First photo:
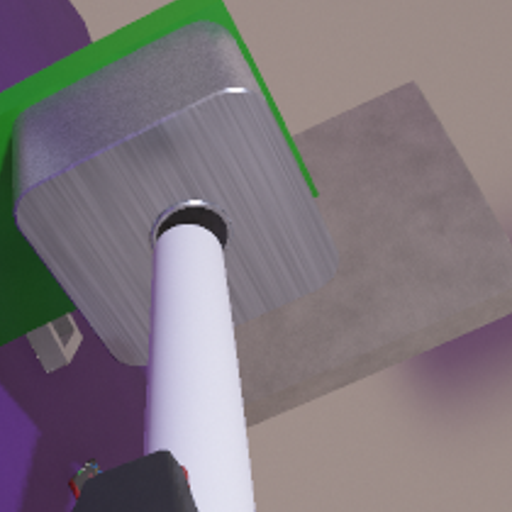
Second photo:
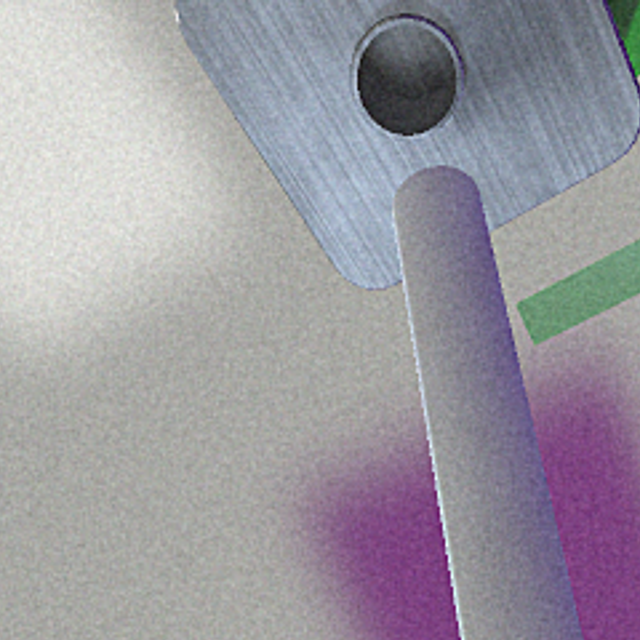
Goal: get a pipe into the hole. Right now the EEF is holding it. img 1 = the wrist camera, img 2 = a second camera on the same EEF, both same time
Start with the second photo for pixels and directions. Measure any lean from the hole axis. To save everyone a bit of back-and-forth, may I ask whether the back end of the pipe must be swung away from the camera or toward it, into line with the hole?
Toward
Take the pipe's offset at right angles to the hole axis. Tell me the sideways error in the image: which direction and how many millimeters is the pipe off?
Right, 6.9 mm
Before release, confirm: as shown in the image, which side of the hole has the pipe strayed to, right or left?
Right
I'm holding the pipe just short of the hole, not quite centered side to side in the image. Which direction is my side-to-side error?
Rightward.
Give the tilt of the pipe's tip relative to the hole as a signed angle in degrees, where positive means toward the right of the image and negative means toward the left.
-10°
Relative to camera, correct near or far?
Near
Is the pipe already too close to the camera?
No
